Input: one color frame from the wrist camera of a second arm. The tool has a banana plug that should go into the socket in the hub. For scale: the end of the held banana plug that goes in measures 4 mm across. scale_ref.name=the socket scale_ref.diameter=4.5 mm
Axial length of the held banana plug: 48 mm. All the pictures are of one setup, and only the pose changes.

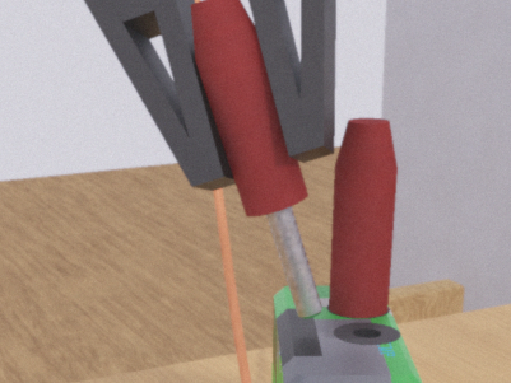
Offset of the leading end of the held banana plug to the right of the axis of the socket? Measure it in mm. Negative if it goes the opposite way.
-8.7

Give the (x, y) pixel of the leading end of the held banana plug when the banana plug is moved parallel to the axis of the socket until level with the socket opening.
(310, 328)

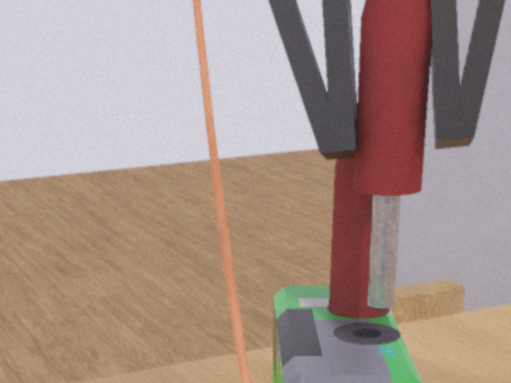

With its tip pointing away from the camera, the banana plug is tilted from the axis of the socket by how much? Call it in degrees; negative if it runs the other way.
0

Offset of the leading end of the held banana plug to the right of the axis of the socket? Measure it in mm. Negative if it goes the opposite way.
1.8

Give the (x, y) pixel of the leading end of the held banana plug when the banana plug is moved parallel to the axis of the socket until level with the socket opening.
(378, 335)

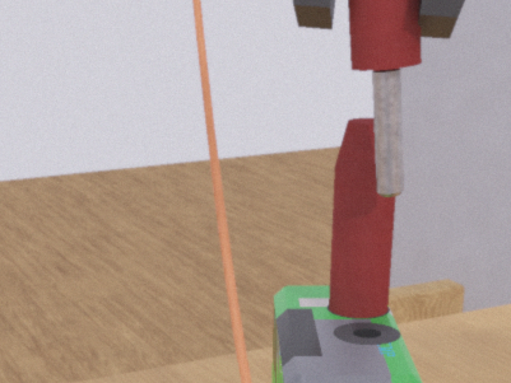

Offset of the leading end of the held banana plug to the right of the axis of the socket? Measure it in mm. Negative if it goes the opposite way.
2.2

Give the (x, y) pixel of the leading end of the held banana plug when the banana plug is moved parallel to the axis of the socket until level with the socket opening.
(381, 330)
